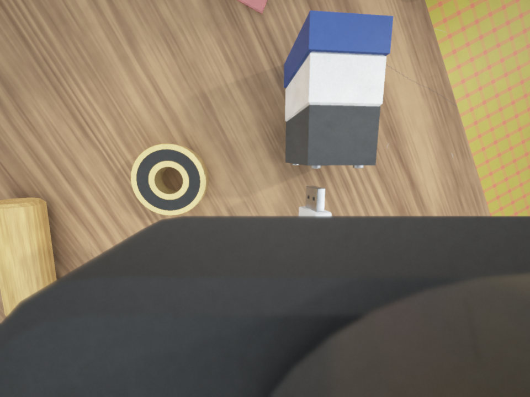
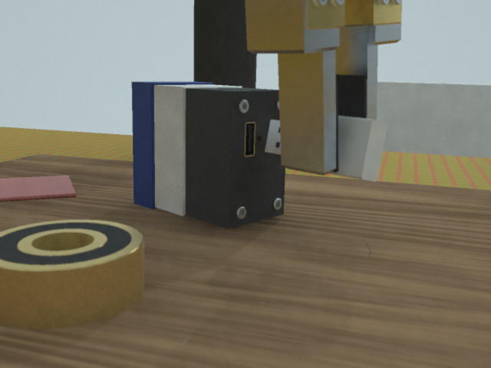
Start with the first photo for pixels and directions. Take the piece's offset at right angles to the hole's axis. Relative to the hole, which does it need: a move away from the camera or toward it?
away

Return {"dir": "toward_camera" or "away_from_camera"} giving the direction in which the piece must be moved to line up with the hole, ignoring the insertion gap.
{"dir": "away_from_camera"}

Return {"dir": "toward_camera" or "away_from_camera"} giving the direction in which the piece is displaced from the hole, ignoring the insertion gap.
{"dir": "toward_camera"}
